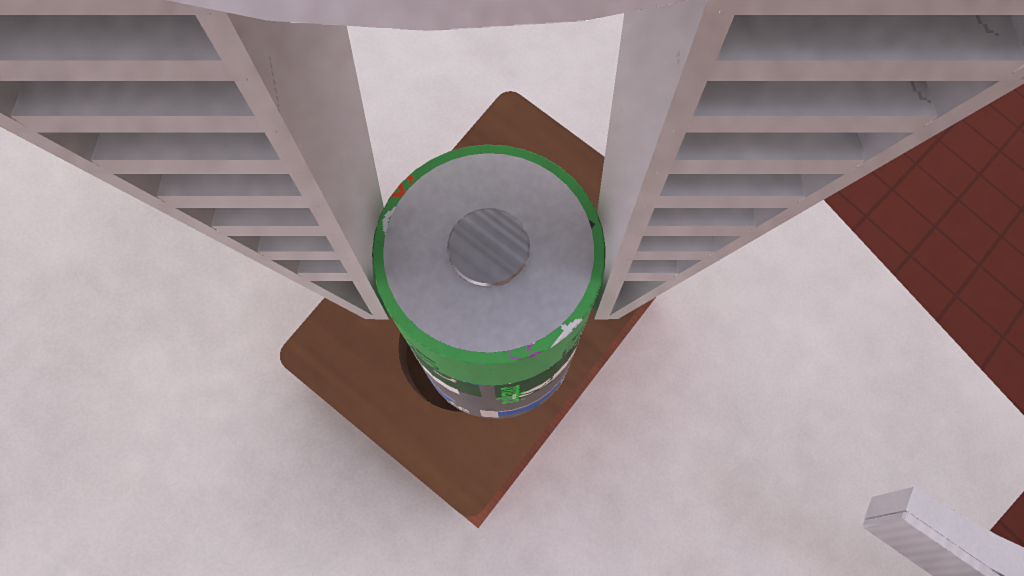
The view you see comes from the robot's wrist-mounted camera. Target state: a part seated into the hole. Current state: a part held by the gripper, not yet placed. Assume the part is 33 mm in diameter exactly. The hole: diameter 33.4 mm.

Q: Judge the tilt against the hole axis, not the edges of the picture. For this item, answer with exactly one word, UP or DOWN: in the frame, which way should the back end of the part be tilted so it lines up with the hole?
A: DOWN

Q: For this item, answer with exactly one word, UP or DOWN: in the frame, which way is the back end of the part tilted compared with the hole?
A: UP

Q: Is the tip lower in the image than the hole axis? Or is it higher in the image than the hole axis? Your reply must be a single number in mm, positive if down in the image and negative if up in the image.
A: 3.1

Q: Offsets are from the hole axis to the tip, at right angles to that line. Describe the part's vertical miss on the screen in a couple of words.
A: Too far down
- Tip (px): (497, 343)
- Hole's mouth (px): (463, 346)
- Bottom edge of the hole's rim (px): (462, 411)
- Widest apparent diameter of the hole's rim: 130 px
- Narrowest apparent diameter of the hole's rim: 128 px
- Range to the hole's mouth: 19.5 cm
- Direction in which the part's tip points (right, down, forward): [0.00, 0.29, 0.96]

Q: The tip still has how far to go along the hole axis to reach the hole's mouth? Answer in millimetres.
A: Unclear when looking along the axis: about 12 to 32 mm. A look from the side would settle it.
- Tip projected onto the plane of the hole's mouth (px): (498, 358)
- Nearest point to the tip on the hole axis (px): (456, 328)
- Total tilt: 5°
